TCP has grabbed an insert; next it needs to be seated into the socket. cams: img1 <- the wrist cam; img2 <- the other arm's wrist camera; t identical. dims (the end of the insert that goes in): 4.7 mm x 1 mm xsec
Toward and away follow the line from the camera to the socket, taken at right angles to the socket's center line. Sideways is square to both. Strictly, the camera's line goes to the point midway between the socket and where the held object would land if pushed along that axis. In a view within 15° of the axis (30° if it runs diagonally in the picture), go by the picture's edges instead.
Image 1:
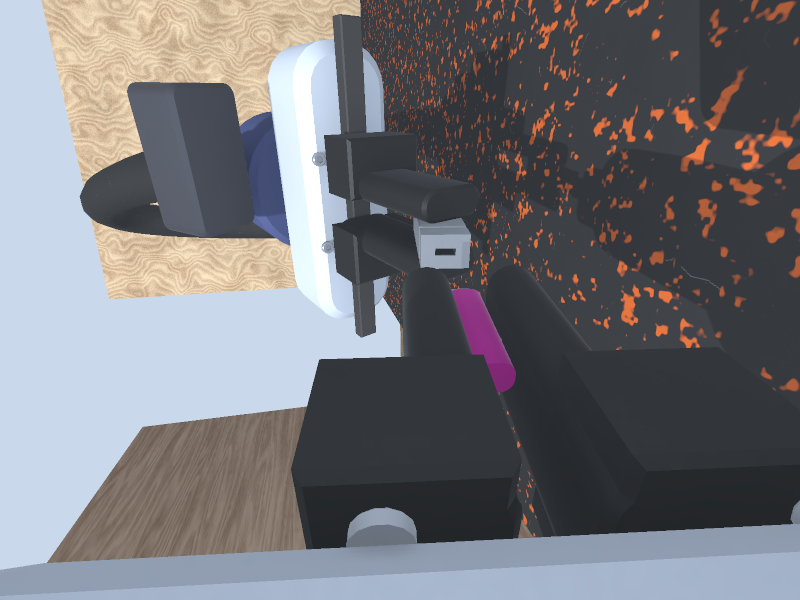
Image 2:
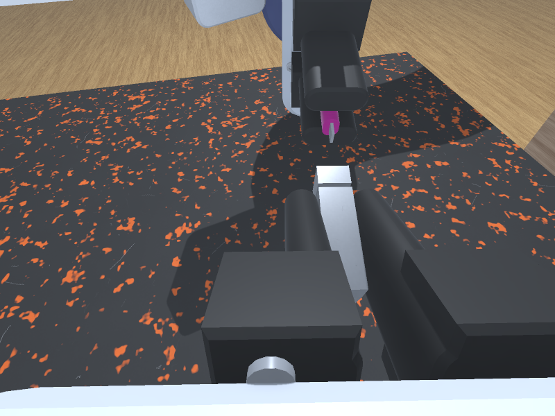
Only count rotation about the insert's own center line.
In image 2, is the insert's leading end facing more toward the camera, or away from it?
Toward
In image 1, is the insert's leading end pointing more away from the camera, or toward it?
Away
